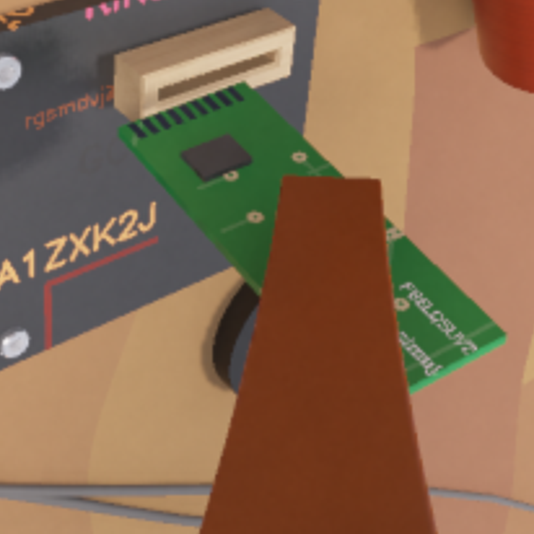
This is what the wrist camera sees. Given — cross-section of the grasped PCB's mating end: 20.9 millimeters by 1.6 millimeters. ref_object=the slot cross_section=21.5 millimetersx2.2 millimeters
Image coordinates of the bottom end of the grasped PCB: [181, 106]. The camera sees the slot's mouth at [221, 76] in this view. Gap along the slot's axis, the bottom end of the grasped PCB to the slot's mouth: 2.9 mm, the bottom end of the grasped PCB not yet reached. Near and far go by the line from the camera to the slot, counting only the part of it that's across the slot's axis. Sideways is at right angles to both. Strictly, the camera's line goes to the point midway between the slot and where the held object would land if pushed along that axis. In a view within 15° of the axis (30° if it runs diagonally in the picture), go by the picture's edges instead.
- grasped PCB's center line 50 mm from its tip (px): [401, 335]
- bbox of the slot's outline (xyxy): [160, 51, 278, 103]
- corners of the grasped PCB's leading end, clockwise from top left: [116, 126], [243, 79], [243, 88], [117, 135]
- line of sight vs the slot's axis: 49°
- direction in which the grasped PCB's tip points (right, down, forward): [-0.57, -0.57, 0.59]
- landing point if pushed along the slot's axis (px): [170, 97]
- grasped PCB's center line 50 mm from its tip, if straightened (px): [428, 302]
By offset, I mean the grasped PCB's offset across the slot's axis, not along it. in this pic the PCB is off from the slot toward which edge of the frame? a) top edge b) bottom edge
b
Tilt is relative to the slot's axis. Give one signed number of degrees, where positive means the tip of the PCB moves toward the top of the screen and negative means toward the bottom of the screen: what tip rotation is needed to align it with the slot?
-6
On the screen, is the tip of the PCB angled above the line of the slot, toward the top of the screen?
Yes
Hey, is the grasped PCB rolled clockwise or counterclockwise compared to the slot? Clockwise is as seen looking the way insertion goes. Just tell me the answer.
counterclockwise
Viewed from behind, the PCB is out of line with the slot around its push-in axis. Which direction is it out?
Counterclockwise
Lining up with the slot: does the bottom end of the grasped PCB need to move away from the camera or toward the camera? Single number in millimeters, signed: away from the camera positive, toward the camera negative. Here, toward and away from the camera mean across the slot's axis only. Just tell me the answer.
6
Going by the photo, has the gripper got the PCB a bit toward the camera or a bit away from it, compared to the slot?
A bit toward the camera, 6 mm.
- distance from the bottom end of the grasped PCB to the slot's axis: 9 mm
